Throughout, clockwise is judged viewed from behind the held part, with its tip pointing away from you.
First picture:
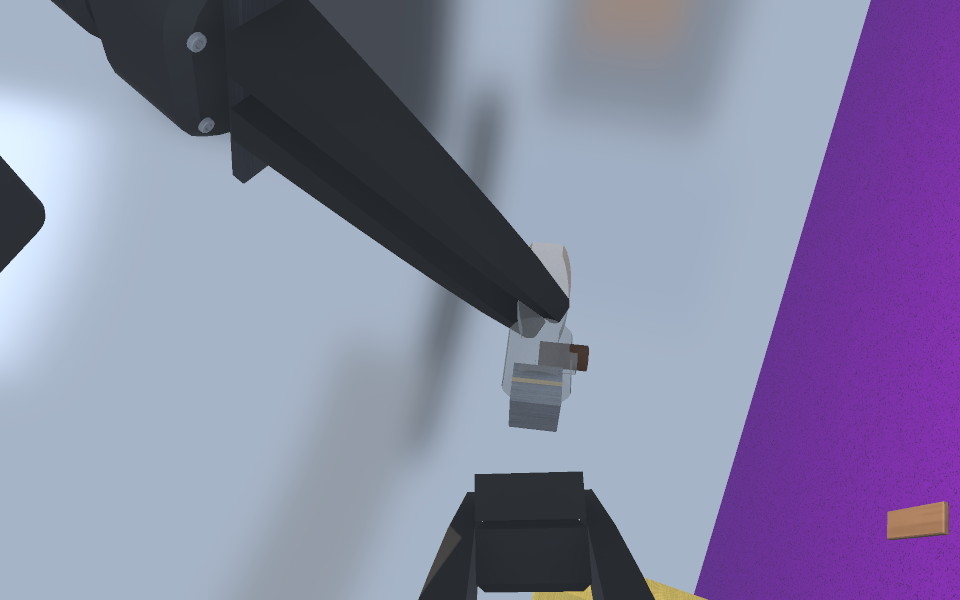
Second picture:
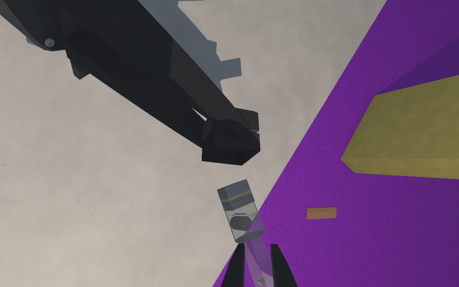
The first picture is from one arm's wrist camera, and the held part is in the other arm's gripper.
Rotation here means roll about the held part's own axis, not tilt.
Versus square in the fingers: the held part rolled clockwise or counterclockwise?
Clockwise
